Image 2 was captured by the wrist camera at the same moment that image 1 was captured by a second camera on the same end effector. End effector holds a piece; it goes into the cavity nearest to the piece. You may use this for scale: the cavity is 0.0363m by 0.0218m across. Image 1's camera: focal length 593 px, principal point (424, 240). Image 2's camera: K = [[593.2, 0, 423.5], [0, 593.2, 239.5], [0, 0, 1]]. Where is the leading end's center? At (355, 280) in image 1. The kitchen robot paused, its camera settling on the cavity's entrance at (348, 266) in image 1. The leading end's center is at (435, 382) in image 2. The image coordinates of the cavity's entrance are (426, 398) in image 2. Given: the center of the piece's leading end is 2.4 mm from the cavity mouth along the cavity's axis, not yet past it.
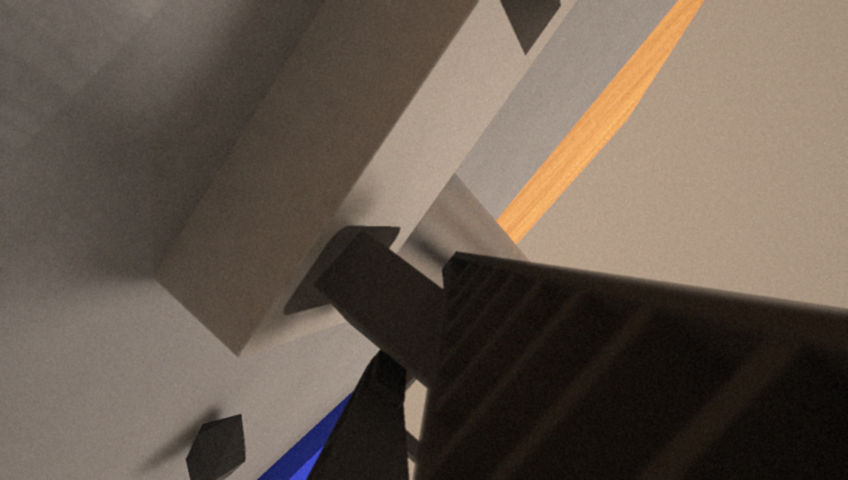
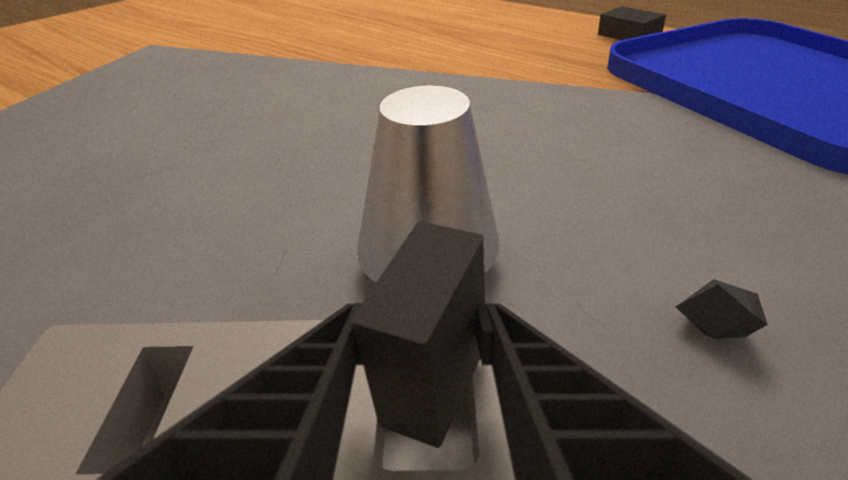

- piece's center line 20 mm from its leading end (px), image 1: (426, 336)
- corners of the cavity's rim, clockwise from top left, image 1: (339, 225), (404, 226), (354, 297), (276, 318)
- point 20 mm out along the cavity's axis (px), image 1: (419, 326)
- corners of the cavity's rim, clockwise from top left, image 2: (382, 341), (469, 339), (480, 469), (372, 471)
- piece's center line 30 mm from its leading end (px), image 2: (423, 291)
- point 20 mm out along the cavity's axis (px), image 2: (424, 334)
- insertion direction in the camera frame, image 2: [0.03, 0.82, 0.58]
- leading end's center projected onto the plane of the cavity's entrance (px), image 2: (435, 389)
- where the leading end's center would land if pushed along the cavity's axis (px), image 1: (347, 273)
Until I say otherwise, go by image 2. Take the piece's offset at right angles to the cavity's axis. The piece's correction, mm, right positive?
-2 mm
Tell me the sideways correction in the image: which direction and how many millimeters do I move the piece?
Left, 2 mm
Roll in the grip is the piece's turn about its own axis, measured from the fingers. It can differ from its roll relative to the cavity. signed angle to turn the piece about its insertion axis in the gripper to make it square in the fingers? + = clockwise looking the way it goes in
-24°
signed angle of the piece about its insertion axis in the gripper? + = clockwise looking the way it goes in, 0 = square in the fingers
+24°
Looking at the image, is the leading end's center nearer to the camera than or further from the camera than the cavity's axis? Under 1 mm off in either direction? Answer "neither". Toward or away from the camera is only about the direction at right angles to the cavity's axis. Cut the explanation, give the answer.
further
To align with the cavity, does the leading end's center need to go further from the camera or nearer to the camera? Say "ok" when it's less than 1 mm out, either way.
nearer
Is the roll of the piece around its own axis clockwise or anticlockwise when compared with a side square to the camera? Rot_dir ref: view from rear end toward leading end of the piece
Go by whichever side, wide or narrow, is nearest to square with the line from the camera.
clockwise
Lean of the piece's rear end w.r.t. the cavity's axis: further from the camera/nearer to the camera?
nearer
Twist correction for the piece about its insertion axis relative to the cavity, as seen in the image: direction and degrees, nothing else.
counterclockwise 24°
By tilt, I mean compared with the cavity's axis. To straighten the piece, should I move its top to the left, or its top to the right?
Top to the right
